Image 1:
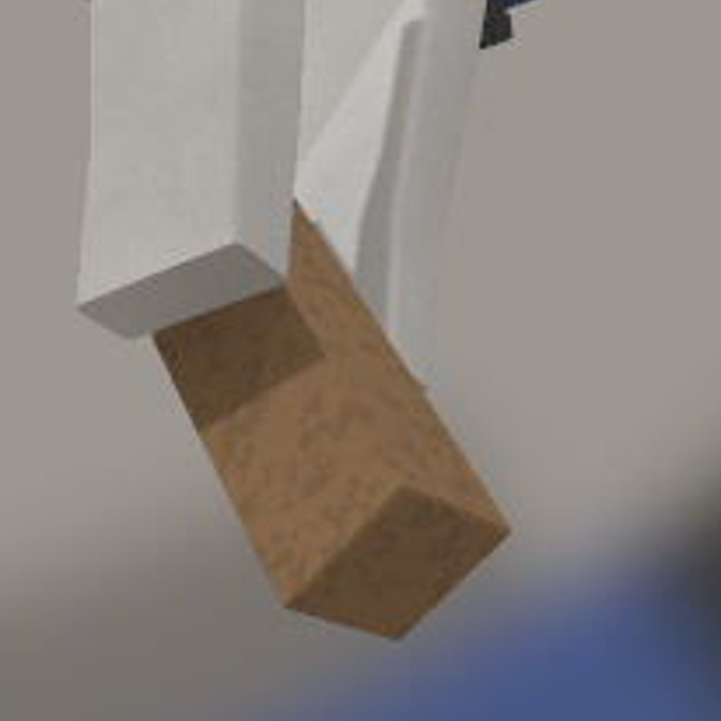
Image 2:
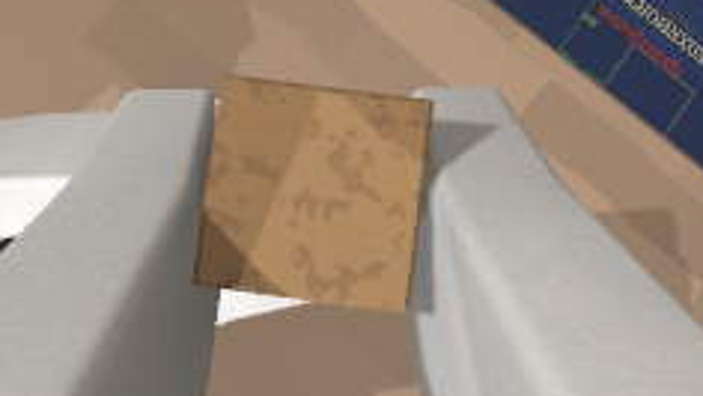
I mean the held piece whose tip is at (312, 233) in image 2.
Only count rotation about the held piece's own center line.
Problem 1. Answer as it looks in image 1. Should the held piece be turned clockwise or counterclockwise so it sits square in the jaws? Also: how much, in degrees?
7.8° clockwise
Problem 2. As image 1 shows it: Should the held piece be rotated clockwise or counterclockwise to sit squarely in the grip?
Clockwise
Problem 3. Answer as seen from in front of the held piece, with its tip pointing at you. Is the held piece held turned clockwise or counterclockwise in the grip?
Counterclockwise
